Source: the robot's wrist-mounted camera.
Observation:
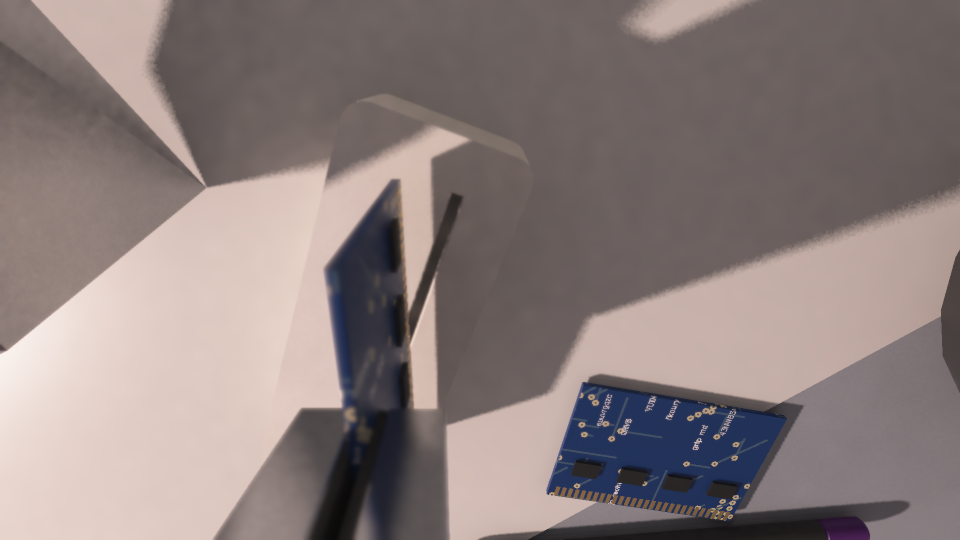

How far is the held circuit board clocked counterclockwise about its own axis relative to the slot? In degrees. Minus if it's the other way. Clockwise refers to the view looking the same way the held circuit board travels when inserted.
+20

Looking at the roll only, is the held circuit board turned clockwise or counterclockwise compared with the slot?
counterclockwise

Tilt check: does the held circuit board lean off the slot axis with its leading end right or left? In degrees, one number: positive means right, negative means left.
-1

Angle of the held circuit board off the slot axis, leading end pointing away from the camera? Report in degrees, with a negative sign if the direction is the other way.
0

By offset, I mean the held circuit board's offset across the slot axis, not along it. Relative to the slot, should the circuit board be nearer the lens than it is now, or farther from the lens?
Farther

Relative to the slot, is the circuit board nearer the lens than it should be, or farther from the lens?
Nearer

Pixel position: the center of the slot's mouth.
[412, 323]

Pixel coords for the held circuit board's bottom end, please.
[405, 321]

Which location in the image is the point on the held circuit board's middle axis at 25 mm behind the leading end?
[382, 400]

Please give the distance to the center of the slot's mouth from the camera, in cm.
10.5 cm

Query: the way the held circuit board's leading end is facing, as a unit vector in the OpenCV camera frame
[-0.01, -0.40, 0.92]

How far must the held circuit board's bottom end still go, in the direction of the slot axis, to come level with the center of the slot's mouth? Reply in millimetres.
3.4 mm

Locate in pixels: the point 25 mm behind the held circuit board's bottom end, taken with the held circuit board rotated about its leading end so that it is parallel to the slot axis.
[380, 400]

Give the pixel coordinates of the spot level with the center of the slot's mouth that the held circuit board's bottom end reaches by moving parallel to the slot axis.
[407, 313]
